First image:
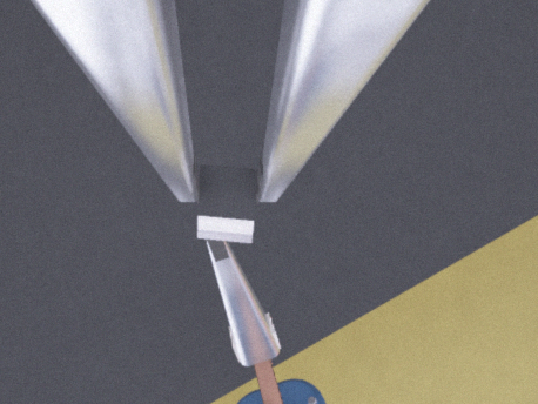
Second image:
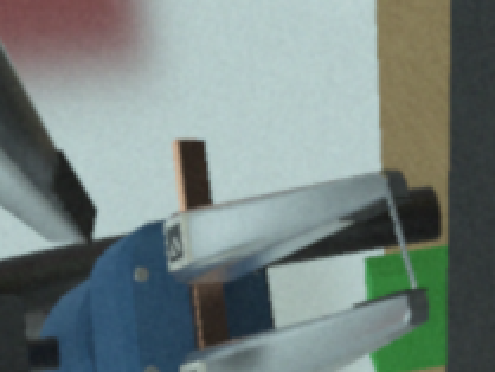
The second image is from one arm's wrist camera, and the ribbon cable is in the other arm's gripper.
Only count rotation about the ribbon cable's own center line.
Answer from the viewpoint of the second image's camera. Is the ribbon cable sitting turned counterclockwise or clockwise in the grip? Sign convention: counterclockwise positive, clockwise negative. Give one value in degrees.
+6
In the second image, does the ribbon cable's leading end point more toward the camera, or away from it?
Toward
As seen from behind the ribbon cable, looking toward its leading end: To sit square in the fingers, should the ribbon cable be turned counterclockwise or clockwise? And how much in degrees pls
Counterclockwise, 6°
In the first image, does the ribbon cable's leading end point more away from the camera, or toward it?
Away
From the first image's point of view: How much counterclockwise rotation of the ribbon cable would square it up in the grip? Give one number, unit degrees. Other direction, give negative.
+6
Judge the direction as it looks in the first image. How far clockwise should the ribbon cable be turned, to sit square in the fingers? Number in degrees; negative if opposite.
-6
